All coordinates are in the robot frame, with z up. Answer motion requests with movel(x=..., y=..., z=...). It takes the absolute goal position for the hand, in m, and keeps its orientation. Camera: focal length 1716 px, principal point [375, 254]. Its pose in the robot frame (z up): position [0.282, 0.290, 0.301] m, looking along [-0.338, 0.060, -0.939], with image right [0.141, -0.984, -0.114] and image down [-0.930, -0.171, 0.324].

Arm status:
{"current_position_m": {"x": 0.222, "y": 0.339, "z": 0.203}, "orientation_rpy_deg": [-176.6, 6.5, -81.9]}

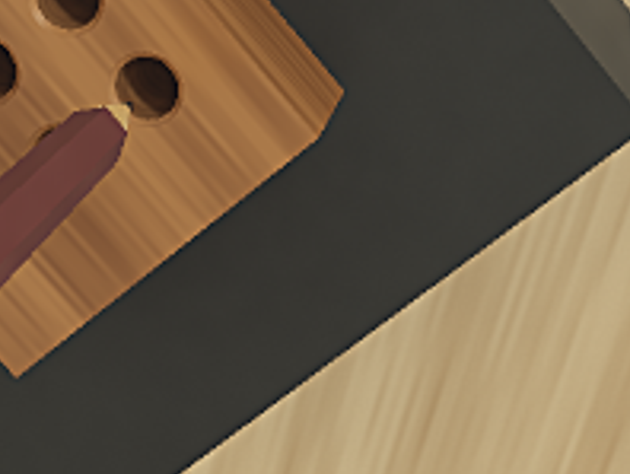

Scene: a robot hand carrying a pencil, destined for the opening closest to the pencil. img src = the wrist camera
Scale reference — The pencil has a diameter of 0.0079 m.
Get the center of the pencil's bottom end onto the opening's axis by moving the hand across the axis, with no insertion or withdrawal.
movel(x=0.222, y=0.339, z=0.203)
